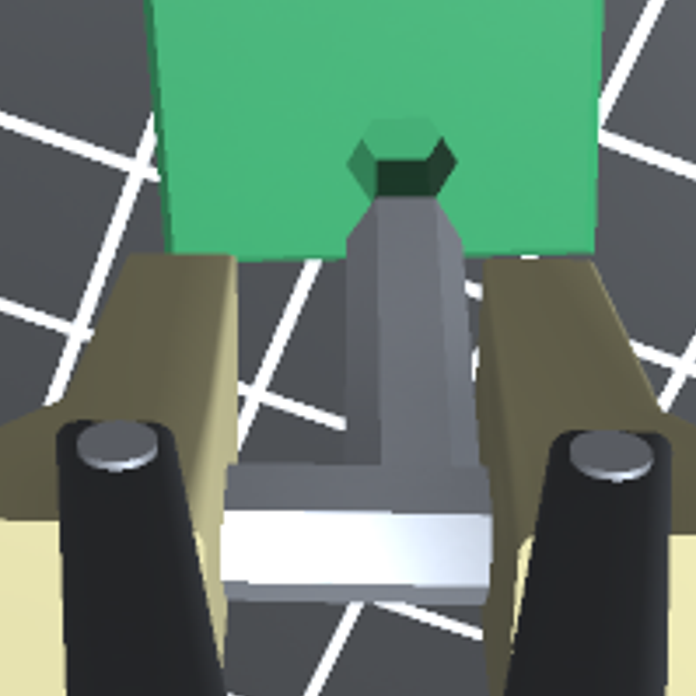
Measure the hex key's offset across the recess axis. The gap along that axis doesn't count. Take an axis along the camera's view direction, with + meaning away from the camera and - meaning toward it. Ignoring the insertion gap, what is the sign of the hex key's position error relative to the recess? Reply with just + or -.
-
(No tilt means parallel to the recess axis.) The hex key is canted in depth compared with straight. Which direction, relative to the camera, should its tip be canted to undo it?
Away from the camera
